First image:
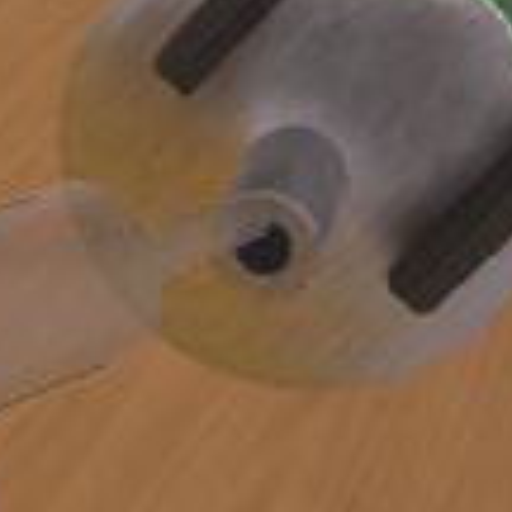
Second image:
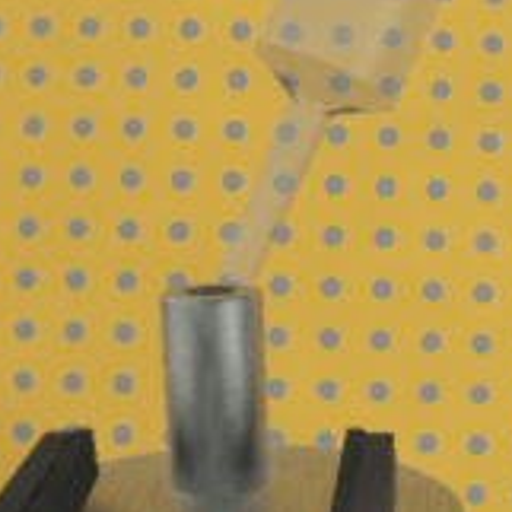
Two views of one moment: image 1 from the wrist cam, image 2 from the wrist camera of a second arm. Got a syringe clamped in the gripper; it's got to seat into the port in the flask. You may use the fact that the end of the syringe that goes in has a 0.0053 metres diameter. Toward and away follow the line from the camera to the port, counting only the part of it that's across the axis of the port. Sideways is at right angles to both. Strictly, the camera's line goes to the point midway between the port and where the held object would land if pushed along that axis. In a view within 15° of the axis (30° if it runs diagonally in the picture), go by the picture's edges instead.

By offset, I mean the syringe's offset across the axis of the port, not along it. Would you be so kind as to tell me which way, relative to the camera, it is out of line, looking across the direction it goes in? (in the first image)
Toward the camera
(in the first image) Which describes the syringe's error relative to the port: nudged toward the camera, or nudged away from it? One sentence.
It's nudged toward the camera.
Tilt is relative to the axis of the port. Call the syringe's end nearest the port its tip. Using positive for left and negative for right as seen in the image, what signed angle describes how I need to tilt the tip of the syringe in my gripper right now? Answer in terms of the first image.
27.1°
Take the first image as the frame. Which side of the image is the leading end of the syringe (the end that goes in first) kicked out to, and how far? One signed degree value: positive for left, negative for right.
-27.1°
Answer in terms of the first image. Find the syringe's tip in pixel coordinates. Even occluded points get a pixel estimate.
(253, 215)
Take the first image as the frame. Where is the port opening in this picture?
(263, 247)
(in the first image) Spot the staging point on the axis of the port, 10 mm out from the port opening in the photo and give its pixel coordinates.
(245, 287)
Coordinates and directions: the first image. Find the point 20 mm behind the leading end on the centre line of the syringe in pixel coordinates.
(113, 265)
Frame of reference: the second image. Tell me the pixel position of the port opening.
(211, 290)
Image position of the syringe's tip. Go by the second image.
(234, 279)
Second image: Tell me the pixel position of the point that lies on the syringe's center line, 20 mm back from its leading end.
(311, 105)
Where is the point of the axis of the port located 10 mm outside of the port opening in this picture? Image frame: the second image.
(207, 196)
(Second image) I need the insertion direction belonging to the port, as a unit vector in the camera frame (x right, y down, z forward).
[0.00, 0.97, 0.26]
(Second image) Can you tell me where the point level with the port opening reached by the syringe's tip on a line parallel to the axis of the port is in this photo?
(235, 294)
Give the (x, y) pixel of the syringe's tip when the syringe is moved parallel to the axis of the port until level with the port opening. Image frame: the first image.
(256, 209)
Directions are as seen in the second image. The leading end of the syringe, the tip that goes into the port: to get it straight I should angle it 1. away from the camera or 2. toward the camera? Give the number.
1
